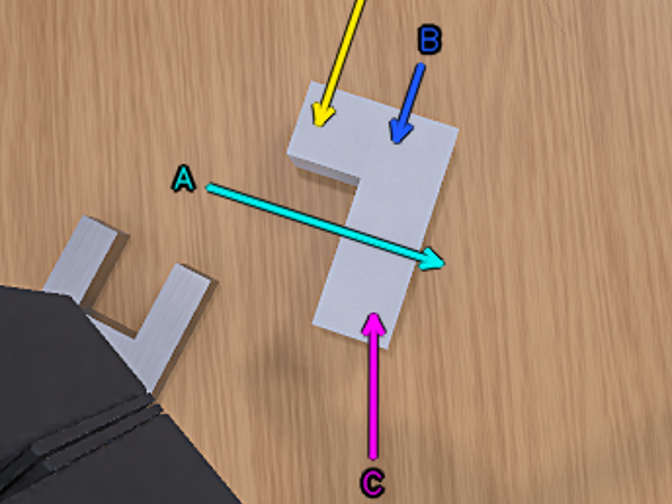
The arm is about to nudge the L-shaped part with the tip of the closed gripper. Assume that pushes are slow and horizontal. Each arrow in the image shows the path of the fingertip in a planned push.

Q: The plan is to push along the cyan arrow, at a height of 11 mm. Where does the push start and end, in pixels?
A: From (209, 187) to (439, 263)

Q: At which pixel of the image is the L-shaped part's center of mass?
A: (374, 205)

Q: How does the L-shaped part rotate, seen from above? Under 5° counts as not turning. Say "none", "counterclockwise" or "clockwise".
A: counterclockwise
